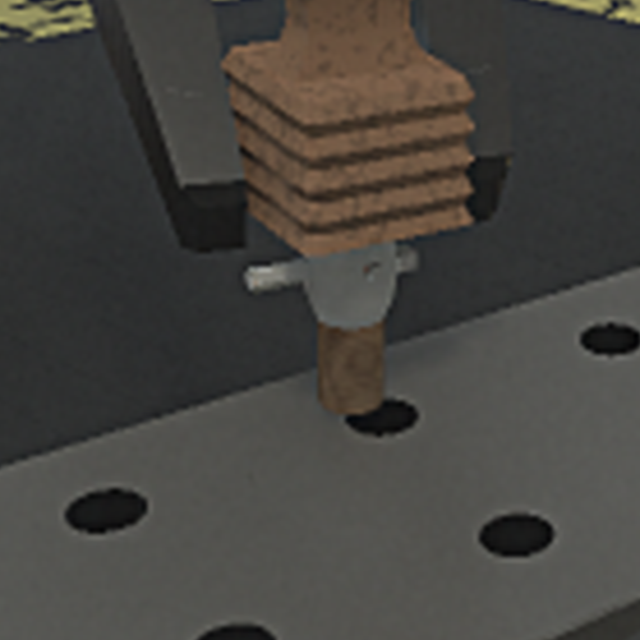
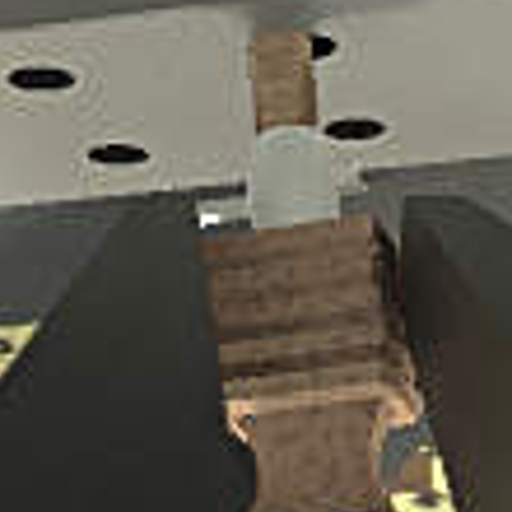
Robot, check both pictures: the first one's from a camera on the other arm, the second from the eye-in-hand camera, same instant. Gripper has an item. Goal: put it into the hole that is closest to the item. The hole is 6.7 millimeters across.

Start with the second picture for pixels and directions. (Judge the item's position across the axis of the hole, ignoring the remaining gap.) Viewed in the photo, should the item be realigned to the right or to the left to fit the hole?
Right
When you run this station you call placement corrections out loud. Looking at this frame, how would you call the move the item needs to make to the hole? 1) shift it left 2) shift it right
2
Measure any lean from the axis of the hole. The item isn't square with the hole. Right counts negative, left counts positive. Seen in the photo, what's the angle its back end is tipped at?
-3.3°
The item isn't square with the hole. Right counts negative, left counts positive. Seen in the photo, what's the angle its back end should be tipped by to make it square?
3.3°
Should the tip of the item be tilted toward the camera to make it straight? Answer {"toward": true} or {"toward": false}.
{"toward": true}
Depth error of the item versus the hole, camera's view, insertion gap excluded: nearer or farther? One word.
nearer
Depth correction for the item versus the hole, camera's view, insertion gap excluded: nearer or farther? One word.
farther
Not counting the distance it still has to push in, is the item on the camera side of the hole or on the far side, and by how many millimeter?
On the camera side, 2.8 mm.
